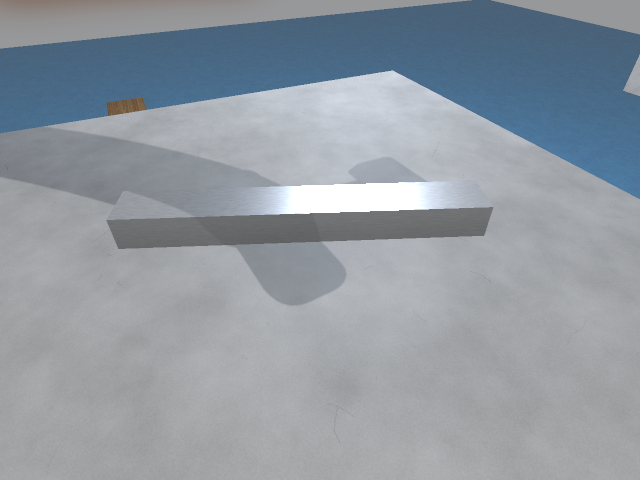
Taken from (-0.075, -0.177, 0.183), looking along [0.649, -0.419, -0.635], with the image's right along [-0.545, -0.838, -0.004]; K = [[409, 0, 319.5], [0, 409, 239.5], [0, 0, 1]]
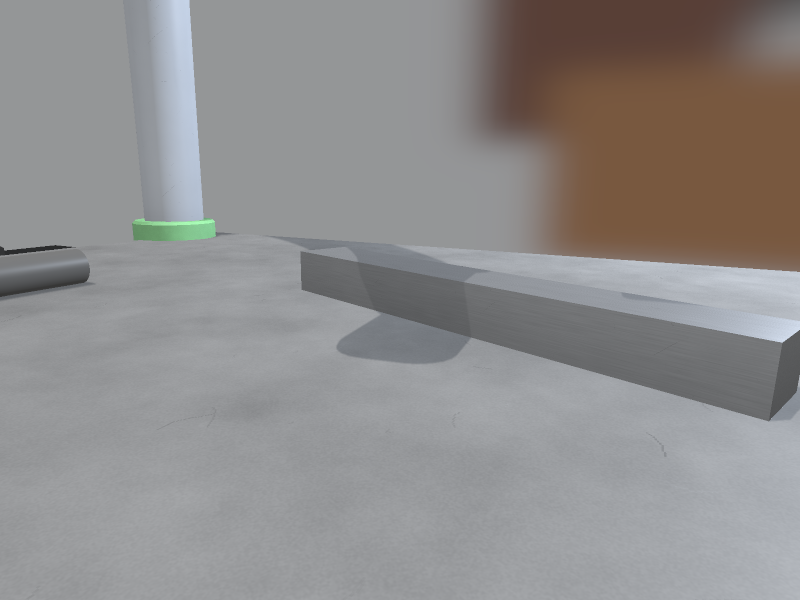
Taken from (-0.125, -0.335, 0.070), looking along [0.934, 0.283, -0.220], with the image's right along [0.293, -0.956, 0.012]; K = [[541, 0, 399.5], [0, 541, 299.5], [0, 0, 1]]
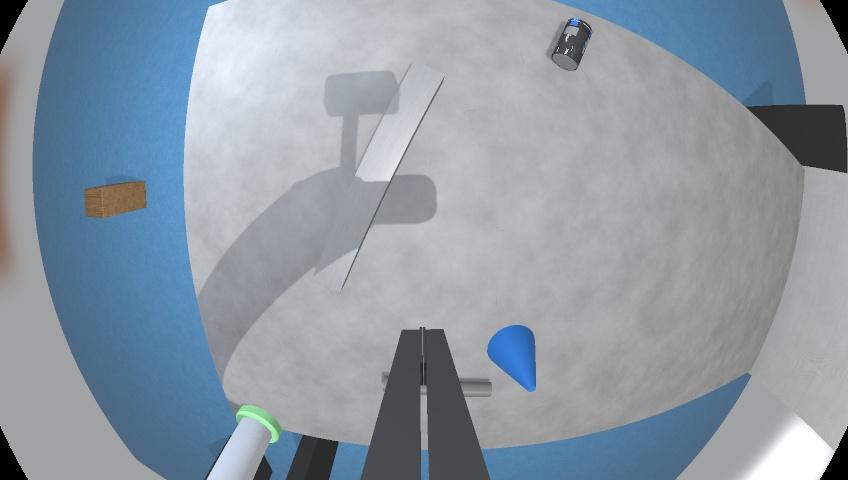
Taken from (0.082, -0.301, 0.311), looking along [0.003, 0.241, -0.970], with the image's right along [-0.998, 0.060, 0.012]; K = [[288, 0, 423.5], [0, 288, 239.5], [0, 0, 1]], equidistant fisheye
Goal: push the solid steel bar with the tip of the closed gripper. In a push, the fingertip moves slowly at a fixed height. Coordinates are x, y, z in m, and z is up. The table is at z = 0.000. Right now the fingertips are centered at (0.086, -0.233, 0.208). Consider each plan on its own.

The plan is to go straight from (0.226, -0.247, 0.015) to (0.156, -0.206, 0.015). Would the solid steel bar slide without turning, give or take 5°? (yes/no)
no

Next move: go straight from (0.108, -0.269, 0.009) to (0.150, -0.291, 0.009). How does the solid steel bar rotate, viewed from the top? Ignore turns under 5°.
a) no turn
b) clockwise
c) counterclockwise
b

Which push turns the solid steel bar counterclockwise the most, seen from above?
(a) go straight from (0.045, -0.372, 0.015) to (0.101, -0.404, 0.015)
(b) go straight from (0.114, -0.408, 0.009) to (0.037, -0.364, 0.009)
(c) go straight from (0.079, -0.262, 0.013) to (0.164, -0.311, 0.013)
(a)

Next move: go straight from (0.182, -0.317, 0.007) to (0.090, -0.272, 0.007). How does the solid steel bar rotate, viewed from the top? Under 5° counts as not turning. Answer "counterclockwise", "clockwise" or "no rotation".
counterclockwise

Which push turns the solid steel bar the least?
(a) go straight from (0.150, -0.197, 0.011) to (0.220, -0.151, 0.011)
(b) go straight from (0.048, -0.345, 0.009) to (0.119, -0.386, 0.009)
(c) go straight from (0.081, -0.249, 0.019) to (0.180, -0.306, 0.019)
(a)

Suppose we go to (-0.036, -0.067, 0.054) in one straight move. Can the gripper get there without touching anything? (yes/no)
no
